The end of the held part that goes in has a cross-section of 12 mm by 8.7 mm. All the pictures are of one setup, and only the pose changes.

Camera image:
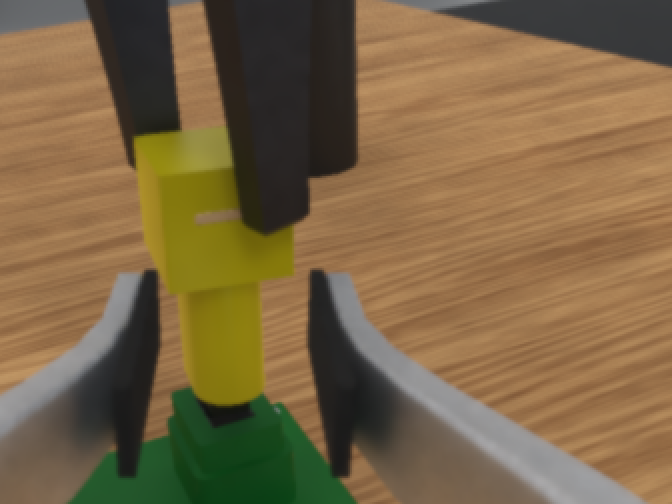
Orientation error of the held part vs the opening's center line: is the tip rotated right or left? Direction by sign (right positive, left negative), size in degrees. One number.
-3
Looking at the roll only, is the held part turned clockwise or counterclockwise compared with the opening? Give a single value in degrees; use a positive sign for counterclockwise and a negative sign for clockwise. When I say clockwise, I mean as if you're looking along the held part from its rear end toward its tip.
-5
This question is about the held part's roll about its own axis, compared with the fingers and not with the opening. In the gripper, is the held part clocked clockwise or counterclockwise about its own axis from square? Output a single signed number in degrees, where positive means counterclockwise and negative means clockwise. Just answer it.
-20
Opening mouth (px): (224, 406)
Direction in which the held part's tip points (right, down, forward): [0.05, 0.89, 0.46]

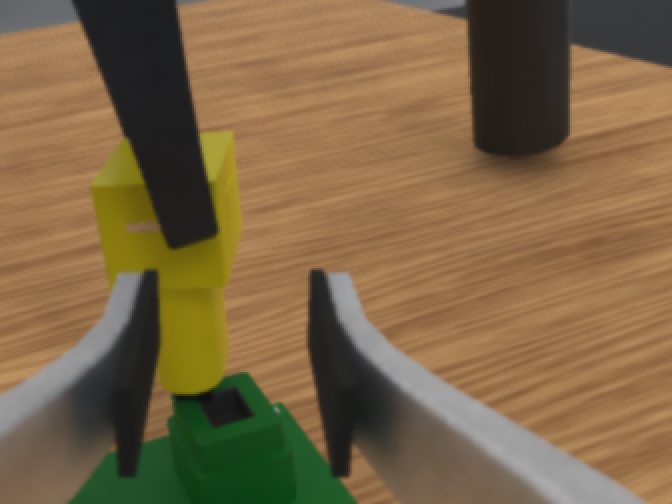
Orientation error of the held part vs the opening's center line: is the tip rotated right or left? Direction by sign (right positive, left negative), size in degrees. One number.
0
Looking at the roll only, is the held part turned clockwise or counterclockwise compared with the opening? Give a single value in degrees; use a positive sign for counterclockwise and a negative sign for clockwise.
-27
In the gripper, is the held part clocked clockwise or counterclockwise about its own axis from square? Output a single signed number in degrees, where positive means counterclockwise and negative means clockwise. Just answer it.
-20
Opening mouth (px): (224, 406)
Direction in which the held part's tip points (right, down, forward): [0.09, 0.86, 0.51]

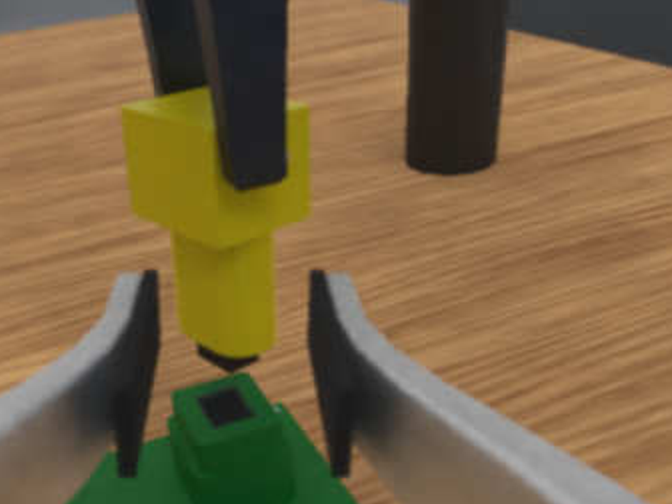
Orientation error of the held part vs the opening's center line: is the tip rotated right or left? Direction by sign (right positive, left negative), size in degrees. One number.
-3
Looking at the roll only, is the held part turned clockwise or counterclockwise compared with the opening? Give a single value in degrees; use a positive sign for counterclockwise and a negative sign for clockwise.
20
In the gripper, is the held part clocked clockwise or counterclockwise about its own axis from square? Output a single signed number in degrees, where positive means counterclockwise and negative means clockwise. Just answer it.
20
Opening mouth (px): (224, 406)
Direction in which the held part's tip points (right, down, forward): [0.05, 0.88, 0.47]
